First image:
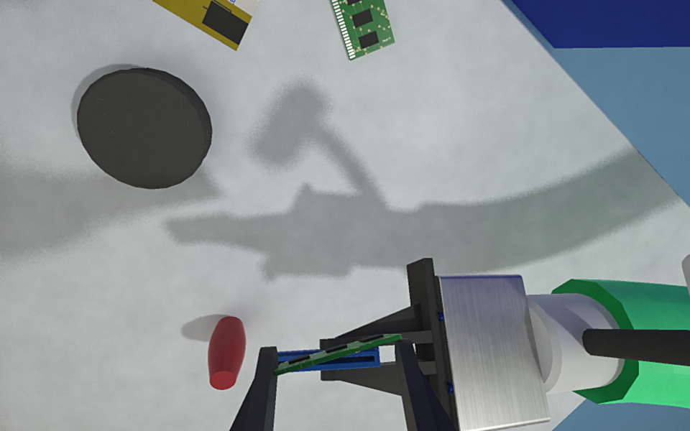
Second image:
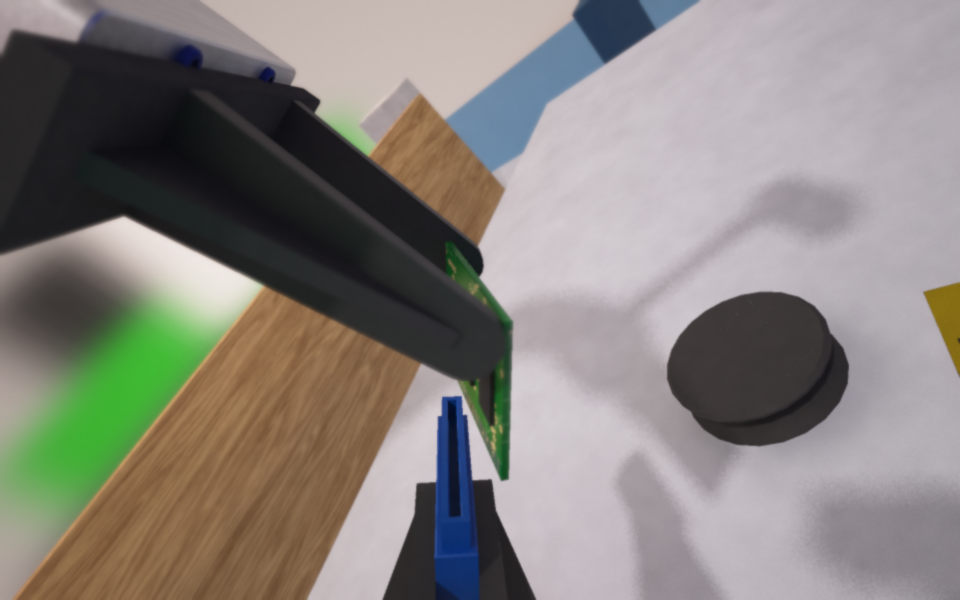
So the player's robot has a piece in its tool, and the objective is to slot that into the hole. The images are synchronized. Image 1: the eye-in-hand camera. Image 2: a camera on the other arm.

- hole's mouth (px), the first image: (324, 361)
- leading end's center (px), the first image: (333, 350)
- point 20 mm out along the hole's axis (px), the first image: (323, 365)
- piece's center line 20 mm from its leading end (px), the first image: (336, 352)
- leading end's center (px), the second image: (474, 412)
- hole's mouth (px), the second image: (453, 447)
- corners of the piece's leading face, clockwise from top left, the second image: (449, 364), (455, 363), (508, 479), (500, 480)
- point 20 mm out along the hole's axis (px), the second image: (451, 374)
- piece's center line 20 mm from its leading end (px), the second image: (473, 335)
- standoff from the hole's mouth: 12 mm
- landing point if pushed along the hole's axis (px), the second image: (474, 457)
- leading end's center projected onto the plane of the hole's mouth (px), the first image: (333, 348)
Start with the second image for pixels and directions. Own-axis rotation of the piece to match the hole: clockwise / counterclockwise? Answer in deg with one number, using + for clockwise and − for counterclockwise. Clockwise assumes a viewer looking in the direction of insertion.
11.9
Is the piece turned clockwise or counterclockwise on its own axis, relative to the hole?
counterclockwise
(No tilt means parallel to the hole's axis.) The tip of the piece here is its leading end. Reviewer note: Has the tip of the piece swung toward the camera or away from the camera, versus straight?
The tip has swung 4.4° away from the camera.
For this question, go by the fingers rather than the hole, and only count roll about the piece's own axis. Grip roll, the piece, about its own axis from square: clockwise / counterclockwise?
counterclockwise
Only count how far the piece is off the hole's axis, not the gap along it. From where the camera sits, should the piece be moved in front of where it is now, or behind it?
behind
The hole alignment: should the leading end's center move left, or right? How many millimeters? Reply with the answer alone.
5 mm left
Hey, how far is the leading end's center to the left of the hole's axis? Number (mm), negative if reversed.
-5
